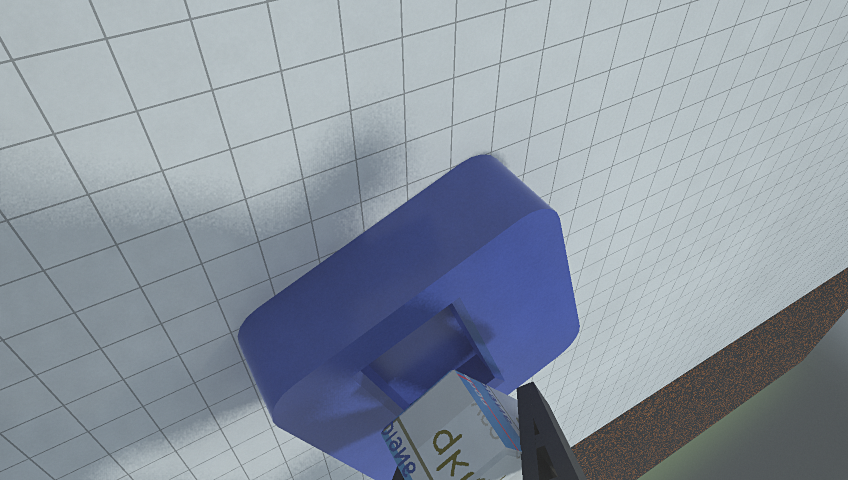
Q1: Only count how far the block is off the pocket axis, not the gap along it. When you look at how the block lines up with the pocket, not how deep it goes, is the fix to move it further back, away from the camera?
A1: Yes
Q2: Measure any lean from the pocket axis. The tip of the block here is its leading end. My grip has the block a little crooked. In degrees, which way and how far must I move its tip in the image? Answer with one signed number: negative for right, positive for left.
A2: 2°
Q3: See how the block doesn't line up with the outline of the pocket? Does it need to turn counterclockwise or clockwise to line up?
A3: clockwise
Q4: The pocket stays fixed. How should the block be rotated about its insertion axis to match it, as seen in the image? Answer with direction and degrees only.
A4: clockwise 14 degrees
